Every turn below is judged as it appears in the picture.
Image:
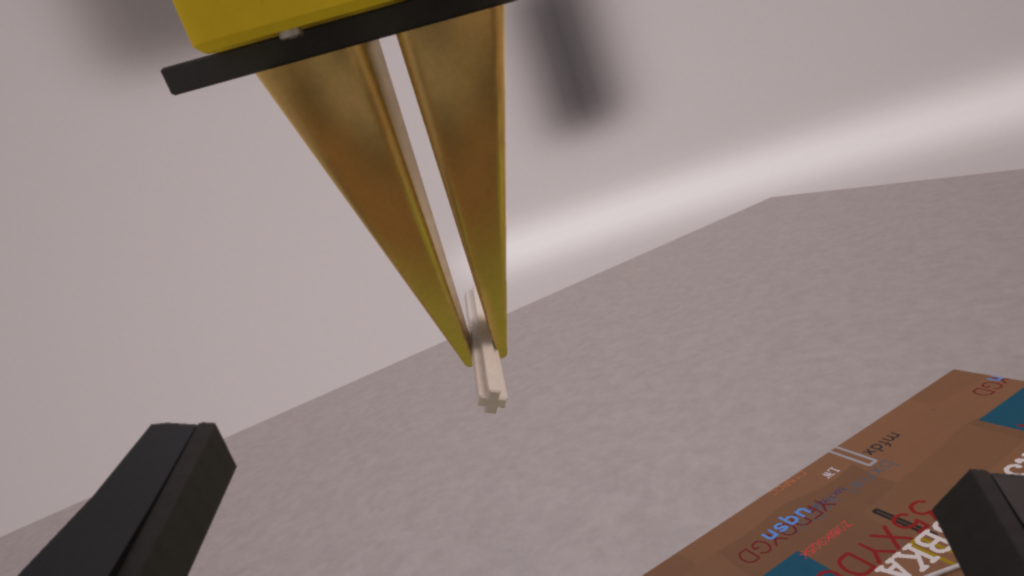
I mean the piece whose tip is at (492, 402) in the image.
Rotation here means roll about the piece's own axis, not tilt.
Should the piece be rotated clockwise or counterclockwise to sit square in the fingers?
counterclockwise
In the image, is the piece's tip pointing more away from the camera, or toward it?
toward
